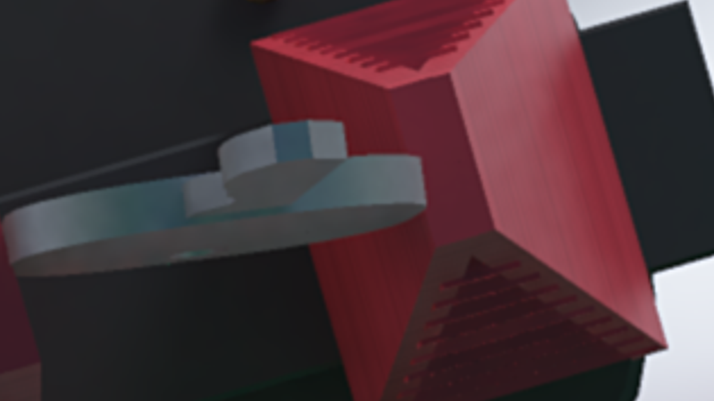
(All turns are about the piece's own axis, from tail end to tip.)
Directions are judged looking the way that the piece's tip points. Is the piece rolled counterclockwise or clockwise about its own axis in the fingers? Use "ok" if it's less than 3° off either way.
Counterclockwise
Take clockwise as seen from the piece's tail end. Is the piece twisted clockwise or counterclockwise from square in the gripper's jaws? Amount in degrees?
9° counterclockwise
